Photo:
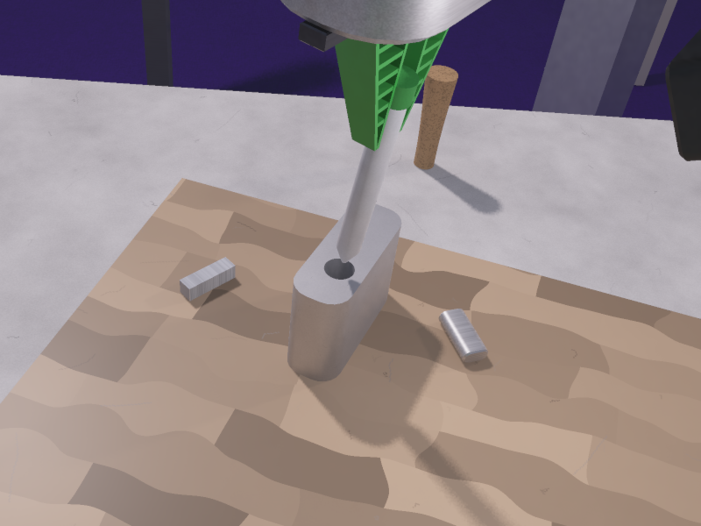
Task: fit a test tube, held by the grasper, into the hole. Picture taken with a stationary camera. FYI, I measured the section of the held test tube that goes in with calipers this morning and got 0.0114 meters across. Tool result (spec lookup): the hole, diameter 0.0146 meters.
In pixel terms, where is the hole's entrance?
[339, 268]
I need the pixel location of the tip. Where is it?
[344, 260]
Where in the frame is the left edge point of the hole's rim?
[324, 266]
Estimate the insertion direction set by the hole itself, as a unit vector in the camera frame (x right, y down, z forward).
[-0.11, 0.74, 0.67]
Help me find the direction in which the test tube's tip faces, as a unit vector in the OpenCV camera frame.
[-0.20, 0.62, 0.76]
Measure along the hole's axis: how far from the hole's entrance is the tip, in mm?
7.9 mm
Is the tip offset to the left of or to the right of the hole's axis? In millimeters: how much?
1.7 mm right
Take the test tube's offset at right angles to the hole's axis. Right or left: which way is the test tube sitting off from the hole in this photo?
right
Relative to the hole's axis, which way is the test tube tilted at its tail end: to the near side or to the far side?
near side
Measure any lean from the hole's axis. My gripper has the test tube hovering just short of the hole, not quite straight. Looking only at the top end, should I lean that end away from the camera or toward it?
Away from the camera.
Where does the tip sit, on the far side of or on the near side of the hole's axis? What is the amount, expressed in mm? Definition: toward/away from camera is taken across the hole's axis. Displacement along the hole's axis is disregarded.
2.6 mm to the near side
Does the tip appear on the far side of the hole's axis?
no
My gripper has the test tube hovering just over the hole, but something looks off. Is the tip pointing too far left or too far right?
Too far left.
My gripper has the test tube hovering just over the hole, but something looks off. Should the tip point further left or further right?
Further right.
